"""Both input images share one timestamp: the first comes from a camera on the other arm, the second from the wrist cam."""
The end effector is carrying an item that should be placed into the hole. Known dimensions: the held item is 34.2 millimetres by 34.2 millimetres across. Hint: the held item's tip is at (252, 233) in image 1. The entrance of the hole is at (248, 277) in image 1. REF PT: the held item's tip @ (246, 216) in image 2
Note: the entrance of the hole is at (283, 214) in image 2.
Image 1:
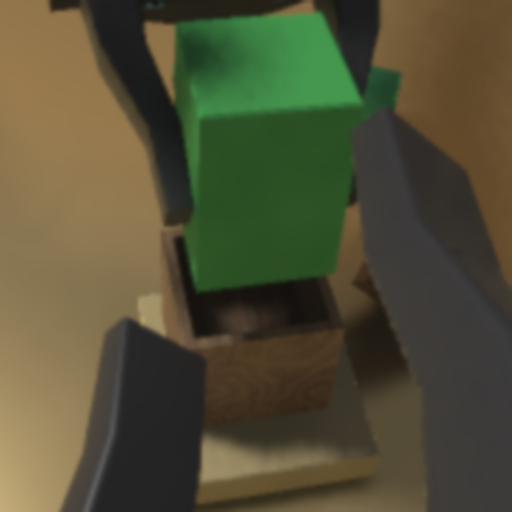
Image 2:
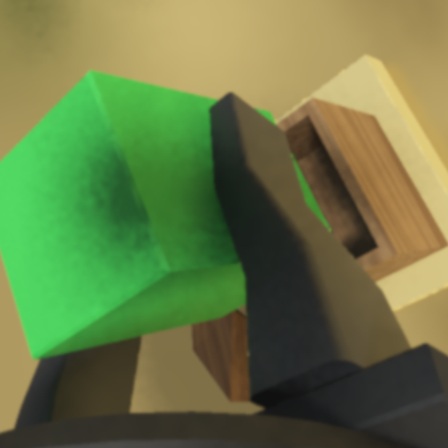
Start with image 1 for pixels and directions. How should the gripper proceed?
It's lined up and straight, so guide it straight in.
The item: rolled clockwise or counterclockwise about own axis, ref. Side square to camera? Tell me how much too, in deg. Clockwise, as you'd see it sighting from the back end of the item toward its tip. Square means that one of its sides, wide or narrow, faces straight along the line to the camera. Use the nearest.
counterclockwise, 15°
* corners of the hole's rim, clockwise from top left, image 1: (172, 236), (298, 222), (330, 320), (193, 339)
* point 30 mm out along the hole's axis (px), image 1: (255, 196)
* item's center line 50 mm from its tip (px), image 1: (264, 74)
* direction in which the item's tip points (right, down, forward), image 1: [-0.07, 0.65, 0.76]
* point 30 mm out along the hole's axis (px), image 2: (210, 215)
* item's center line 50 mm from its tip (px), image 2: (77, 219)
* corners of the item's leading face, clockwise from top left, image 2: (171, 190), (270, 115), (338, 249), (223, 313)
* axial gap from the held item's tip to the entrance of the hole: 16.6 mm
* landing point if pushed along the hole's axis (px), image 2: (283, 216)
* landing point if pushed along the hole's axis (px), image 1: (248, 276)
